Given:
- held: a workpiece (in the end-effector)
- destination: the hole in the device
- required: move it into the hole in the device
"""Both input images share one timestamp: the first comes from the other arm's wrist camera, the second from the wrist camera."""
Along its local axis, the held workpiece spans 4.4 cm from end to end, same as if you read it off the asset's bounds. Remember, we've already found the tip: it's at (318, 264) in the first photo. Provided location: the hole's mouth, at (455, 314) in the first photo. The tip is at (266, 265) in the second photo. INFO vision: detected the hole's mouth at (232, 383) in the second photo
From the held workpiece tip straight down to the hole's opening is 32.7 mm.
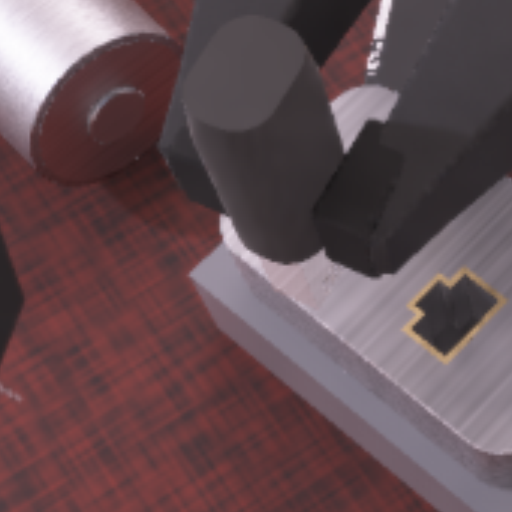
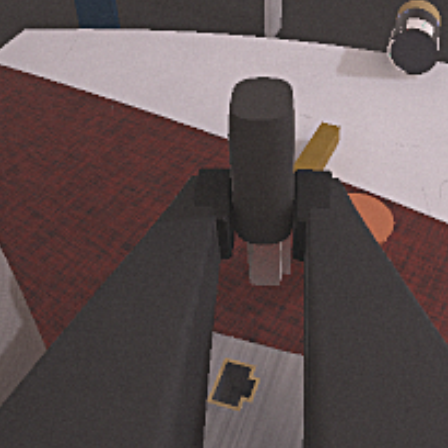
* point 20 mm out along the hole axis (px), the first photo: (441, 253)
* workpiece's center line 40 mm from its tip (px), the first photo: (251, 93)
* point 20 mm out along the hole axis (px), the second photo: (224, 344)
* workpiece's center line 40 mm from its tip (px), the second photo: (262, 115)
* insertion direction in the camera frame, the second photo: [-0.03, 0.67, 0.74]
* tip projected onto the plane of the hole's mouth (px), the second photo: (269, 341)
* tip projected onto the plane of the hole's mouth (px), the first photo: (357, 365)
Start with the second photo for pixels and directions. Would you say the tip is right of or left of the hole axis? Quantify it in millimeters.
right, 11 mm
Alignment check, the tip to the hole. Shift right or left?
left
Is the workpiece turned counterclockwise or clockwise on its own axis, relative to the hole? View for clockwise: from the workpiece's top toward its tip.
counterclockwise
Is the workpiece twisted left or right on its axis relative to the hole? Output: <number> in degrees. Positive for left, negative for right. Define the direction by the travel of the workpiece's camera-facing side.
-15
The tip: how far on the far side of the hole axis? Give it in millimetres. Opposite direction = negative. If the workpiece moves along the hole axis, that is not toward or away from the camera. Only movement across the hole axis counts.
12
